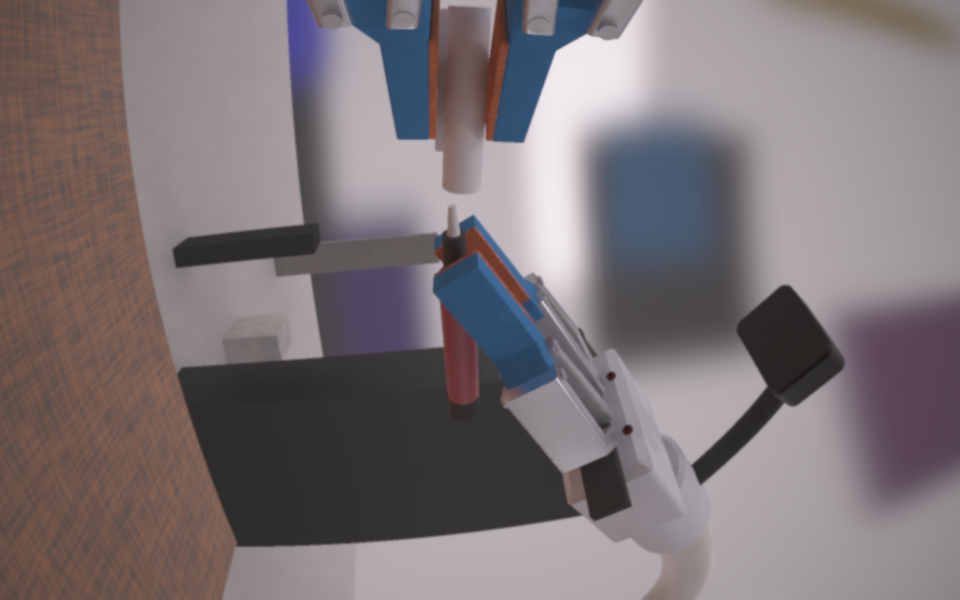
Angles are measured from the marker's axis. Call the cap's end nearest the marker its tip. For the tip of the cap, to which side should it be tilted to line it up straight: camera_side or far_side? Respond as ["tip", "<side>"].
["tip", "far_side"]
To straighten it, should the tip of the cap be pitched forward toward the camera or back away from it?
The tip should be pitched back away from the camera.
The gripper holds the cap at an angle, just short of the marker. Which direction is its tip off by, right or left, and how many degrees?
Left, 5 degrees
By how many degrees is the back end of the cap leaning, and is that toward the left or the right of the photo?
5°, toward the right.
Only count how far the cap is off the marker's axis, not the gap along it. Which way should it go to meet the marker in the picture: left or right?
Left
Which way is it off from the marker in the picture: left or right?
Right
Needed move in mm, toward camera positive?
-11.4 mm
